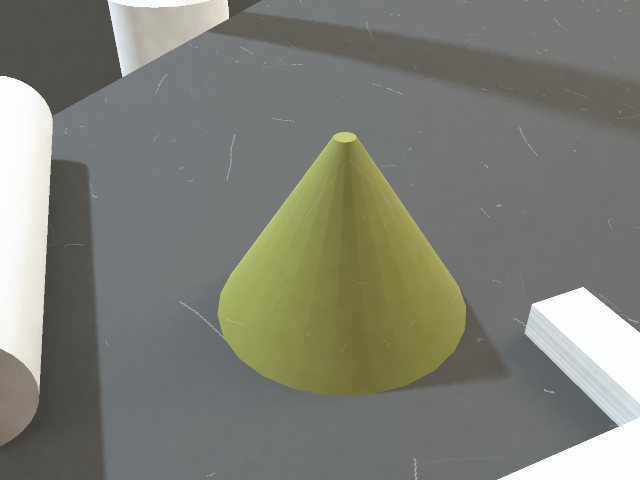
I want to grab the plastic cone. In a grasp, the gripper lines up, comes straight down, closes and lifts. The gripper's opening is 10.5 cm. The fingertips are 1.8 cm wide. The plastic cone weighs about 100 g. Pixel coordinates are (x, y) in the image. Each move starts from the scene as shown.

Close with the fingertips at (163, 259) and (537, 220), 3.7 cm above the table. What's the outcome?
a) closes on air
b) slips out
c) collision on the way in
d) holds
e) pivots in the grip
b

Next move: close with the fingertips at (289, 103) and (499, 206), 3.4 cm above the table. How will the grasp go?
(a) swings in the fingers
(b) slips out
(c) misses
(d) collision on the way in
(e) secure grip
c
